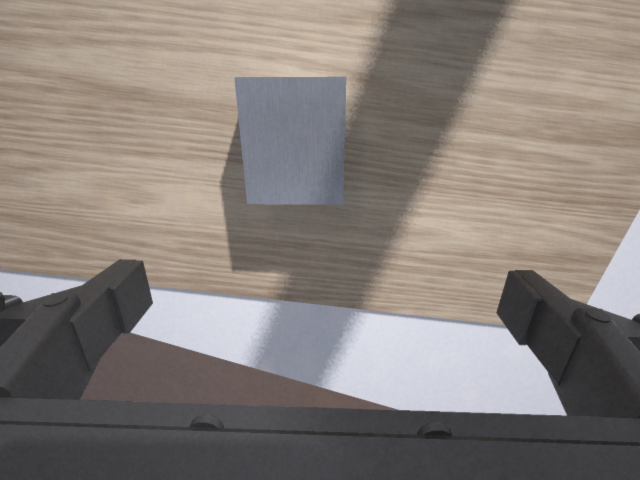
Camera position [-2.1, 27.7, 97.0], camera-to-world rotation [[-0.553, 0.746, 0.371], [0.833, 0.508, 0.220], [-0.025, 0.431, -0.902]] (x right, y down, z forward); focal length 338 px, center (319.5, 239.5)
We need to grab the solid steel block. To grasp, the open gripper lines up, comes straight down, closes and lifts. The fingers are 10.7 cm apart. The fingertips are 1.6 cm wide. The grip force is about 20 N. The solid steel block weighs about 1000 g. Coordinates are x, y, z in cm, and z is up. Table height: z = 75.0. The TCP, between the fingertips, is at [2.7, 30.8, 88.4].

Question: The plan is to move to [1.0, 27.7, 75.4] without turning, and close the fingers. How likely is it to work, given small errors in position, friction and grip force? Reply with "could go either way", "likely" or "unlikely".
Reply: likely

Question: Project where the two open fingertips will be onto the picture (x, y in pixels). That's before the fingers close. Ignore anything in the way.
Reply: [214, 123] and [389, 127]
